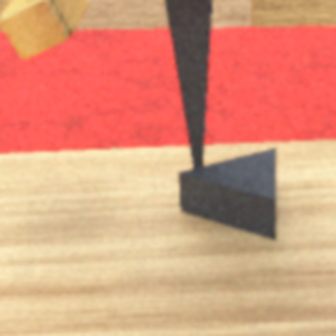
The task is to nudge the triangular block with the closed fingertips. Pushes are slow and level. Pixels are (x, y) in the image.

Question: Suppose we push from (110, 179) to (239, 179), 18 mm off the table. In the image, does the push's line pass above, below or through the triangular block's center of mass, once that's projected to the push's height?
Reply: Through it

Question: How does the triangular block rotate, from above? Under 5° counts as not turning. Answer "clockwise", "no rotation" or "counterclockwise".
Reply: no rotation
